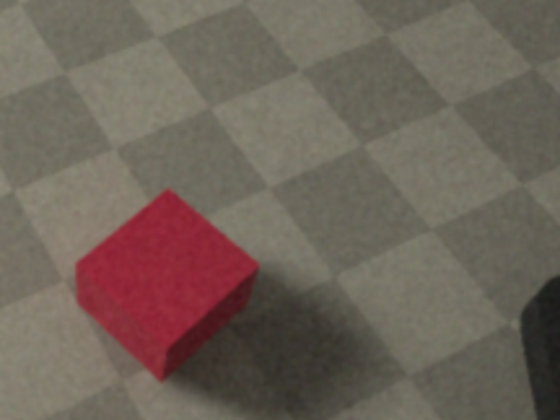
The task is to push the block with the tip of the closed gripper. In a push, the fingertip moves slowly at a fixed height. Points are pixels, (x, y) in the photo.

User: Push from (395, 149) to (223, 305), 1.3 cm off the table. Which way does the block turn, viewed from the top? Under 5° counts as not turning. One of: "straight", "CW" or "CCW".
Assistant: CW
